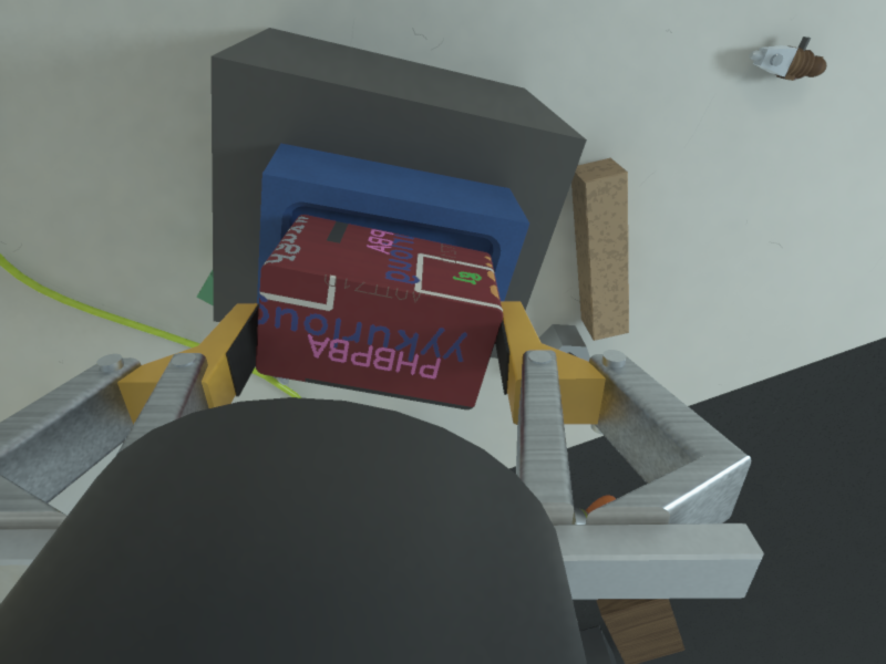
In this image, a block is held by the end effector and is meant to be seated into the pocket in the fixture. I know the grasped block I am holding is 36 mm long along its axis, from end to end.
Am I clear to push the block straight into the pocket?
No. Swing the block's back end 5° right and 4° farther from the camera, pivoting on its leading end. Then slide it straight in.
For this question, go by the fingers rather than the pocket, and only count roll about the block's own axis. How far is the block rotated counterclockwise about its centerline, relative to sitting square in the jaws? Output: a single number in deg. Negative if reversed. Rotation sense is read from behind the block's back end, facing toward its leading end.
-13
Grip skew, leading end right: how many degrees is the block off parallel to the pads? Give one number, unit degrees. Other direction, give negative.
0
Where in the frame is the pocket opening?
(387,278)
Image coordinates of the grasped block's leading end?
(388,281)
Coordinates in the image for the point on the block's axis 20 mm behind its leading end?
(382,313)
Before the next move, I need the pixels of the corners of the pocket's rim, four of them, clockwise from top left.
(289,206), (497,242), (469,337), (282,312)
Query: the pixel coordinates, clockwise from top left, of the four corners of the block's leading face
(297,212), (492,253), (467,341), (289,308)
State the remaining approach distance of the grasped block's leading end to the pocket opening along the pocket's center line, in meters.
0.0035 m
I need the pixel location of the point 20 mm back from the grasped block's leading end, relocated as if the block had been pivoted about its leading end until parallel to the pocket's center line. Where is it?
(388,317)
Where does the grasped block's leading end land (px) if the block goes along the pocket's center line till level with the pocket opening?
(388,276)
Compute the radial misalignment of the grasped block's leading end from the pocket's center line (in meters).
0.0006
